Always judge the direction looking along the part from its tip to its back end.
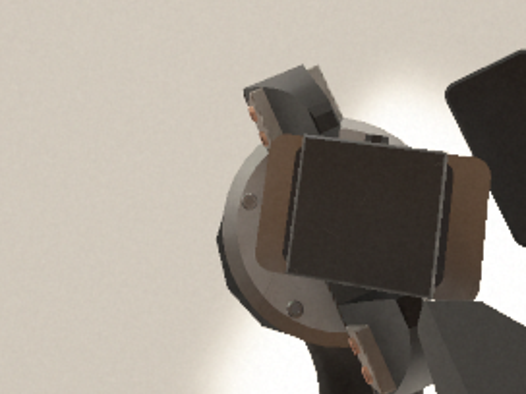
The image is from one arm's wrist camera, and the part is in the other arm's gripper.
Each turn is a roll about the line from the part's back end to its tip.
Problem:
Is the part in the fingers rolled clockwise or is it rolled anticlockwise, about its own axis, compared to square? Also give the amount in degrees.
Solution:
clockwise, 32°
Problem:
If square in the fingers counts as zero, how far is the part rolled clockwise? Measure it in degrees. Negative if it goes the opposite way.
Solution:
32
